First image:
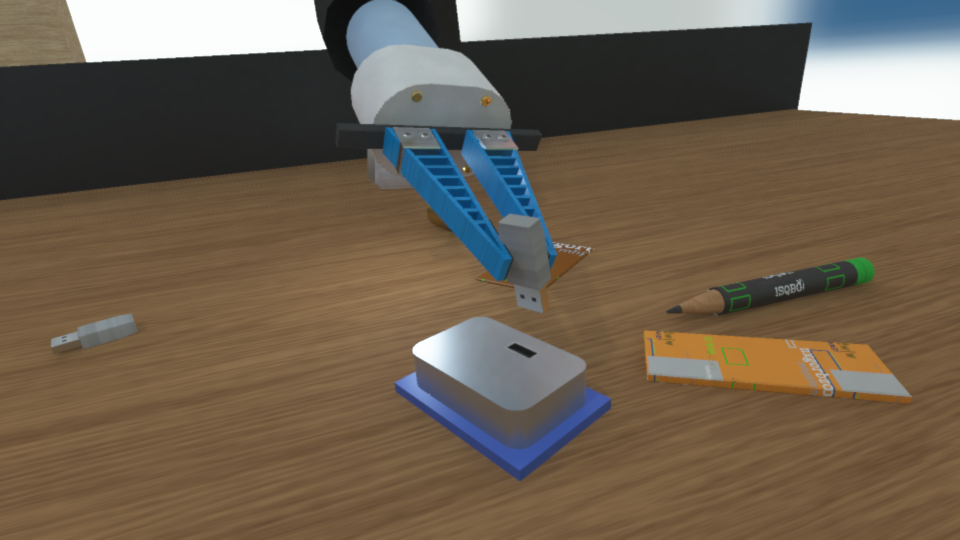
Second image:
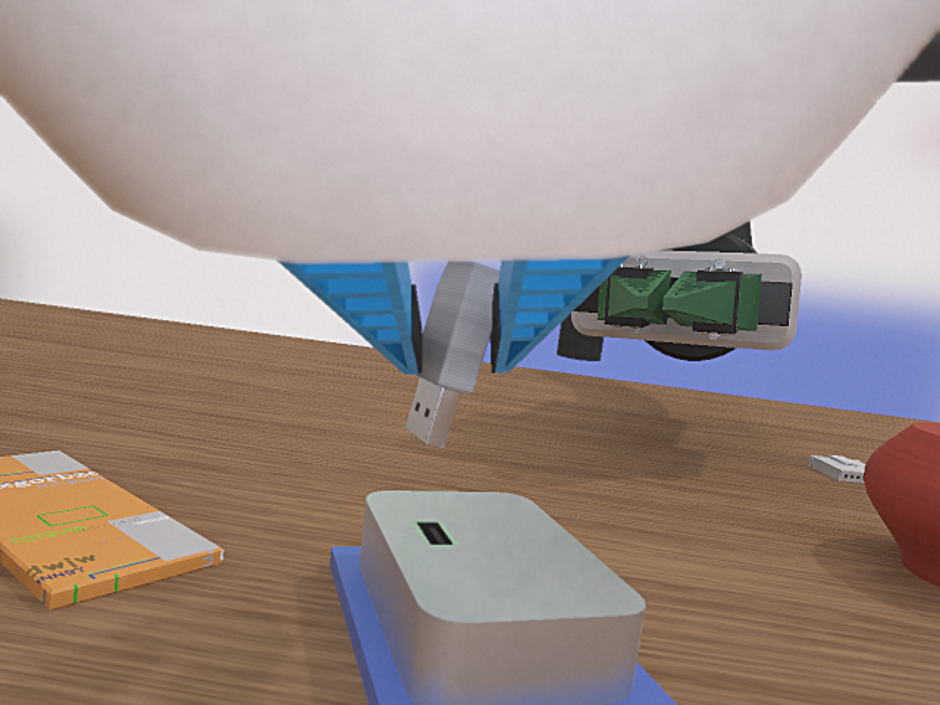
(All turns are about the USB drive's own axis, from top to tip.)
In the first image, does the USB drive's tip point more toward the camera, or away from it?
Away
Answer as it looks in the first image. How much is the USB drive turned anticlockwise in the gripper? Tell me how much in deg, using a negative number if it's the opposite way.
26.0
